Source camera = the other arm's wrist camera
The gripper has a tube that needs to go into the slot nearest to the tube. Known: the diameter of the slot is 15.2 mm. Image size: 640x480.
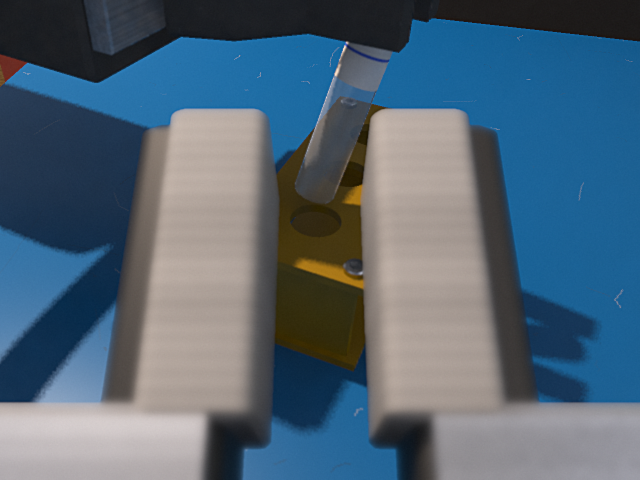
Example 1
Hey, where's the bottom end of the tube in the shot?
[313, 193]
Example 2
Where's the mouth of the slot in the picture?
[315, 220]
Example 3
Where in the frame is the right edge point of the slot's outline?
[341, 222]
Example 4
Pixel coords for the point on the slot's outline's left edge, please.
[290, 218]
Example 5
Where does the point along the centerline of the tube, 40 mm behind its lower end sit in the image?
[362, 63]
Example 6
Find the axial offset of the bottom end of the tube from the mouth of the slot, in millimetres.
5.8 mm
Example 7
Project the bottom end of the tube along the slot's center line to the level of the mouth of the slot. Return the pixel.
[312, 209]
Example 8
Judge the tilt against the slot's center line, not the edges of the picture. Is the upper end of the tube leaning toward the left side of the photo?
No
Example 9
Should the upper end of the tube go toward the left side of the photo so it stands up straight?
Yes
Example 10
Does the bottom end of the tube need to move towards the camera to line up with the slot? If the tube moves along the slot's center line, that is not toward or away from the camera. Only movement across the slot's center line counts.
Yes
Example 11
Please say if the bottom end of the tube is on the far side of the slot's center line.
Yes
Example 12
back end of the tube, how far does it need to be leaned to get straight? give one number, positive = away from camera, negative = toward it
-11°
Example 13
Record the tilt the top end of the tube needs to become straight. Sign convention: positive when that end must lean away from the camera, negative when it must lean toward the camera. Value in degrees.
-11°
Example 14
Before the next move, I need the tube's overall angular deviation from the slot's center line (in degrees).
18 degrees
